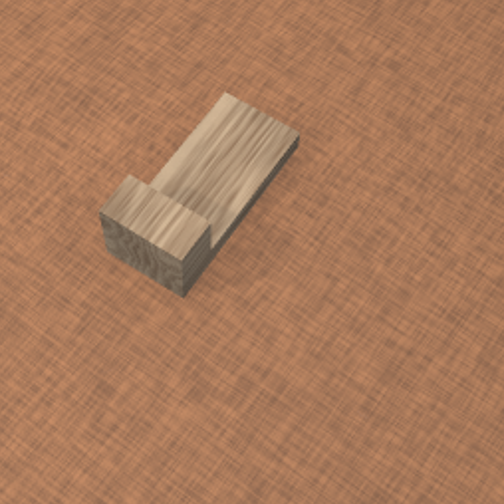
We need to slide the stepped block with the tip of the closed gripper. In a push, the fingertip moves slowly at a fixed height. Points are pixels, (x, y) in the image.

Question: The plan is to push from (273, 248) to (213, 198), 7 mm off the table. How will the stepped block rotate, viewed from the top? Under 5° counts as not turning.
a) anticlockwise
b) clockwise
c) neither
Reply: a
